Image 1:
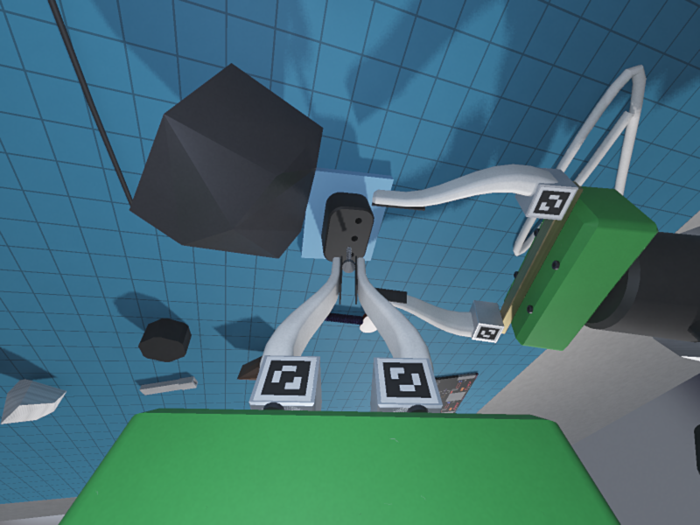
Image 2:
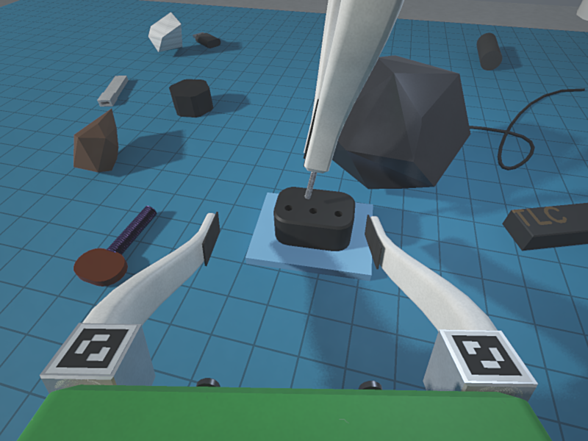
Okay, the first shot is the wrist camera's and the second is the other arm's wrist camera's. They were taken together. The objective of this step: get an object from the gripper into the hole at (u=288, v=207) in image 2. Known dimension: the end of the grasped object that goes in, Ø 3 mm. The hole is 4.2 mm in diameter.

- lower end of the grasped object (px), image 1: (349, 248)
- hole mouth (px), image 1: (350, 254)
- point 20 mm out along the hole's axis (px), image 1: (355, 276)
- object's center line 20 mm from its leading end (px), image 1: (348, 264)
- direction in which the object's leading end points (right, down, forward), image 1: [0.01, -0.48, 0.88]
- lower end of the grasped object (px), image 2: (307, 197)
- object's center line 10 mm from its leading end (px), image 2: (311, 180)
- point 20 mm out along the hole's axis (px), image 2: (287, 177)
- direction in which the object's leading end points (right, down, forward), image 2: [-0.20, 0.77, 0.61]
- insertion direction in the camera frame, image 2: [0.01, 0.68, 0.73]
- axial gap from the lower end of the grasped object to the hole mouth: 5.4 mm
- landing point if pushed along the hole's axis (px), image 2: (307, 205)
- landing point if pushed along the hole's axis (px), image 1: (347, 243)

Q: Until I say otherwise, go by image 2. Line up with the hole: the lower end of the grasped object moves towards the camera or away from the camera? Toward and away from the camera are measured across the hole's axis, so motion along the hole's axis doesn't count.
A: towards

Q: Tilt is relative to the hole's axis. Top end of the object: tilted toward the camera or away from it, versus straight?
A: Away

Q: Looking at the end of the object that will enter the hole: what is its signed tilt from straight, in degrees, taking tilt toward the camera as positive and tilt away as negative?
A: 9°

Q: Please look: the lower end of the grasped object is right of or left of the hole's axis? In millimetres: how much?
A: right, 9.6 mm

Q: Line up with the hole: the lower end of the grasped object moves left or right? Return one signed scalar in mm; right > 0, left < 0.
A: -9.6

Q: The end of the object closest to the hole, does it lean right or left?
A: It leans left.

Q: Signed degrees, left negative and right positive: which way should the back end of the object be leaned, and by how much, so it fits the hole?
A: -12°

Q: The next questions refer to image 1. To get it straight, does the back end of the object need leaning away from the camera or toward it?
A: Away from the camera

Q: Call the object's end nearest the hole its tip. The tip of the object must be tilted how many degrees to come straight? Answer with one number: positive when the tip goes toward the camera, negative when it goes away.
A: +13°

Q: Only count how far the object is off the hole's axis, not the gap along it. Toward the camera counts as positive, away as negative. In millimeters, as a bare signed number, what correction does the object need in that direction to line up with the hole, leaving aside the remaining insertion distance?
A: -9.8

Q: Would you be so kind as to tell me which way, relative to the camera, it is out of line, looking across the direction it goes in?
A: Toward the camera
